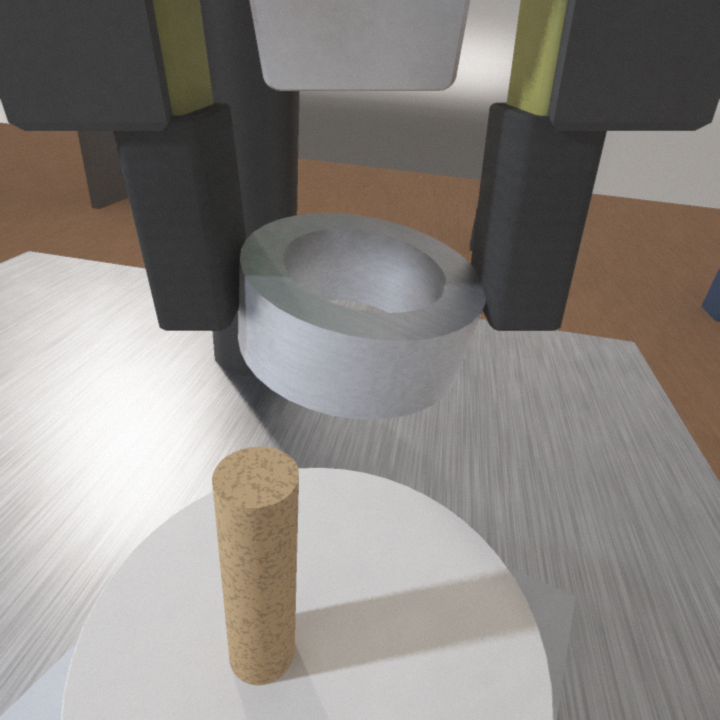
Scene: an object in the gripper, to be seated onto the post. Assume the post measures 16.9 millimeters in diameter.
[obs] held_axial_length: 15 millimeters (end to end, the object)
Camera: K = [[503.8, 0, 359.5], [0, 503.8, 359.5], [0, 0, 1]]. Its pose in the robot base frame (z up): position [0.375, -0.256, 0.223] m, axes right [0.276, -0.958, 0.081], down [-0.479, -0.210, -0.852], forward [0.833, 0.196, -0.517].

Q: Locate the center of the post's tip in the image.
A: (256, 475)
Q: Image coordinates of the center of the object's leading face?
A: (351, 340)
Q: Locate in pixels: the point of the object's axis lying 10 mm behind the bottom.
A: (361, 291)
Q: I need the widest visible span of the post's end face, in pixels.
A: 87
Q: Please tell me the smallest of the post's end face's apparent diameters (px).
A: 61
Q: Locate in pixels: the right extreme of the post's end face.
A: (299, 475)
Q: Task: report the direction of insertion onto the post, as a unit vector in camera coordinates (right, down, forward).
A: [-0.08, 0.85, 0.52]
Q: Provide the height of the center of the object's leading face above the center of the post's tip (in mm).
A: 30
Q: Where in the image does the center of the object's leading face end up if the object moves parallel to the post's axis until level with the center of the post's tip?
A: (340, 470)
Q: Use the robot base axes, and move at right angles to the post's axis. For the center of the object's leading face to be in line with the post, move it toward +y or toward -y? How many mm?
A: 15 mm +y
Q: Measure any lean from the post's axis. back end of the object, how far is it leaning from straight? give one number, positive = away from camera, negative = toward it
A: -8°
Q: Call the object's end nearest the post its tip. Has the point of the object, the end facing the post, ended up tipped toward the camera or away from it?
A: Away from it
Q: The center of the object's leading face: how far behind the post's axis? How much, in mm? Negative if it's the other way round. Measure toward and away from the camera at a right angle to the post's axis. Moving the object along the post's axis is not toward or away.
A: 1
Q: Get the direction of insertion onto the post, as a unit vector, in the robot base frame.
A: [0.00, 0.00, -1.00]
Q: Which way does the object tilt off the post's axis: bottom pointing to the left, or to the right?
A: Left
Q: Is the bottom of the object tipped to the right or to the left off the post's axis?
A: Left
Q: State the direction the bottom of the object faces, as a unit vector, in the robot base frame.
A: [0.10, 0.12, -0.99]
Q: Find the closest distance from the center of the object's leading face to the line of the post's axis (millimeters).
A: 17
